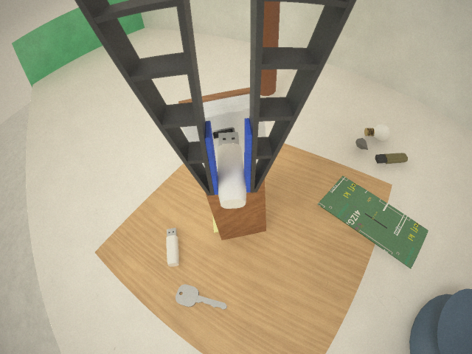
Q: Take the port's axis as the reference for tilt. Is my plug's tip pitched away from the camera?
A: No.
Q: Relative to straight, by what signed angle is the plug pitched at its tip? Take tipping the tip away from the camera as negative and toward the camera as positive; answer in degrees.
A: +7°
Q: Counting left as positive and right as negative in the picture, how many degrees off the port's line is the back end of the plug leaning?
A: 7°
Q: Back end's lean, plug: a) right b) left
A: b
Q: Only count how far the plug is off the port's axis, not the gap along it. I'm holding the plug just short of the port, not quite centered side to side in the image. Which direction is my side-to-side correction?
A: Leftward.
